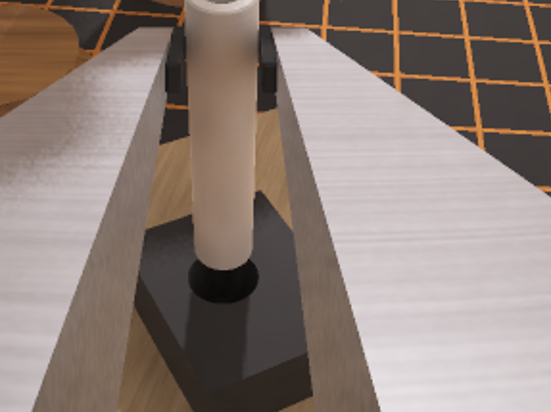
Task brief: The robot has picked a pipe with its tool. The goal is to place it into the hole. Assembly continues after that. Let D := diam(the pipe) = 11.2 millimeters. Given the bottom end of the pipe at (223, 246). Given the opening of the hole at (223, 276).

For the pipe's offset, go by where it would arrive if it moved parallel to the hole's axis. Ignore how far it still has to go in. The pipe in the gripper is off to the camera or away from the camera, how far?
Away from the camera, 3 mm.
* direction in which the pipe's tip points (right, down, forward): [0.00, 0.79, 0.61]
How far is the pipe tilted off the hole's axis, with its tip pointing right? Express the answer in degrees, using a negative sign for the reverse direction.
0.0
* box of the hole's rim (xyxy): [187, 250, 258, 304]
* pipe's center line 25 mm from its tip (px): (222, 160)
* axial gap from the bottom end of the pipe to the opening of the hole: 5 mm
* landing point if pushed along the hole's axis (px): (223, 264)
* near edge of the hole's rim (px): (223, 304)
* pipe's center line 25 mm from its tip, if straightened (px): (222, 152)
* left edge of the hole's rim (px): (187, 276)
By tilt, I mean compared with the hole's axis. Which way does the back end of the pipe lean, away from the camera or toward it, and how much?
Toward the camera, 5.1 degrees.
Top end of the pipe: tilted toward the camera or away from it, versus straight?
Toward
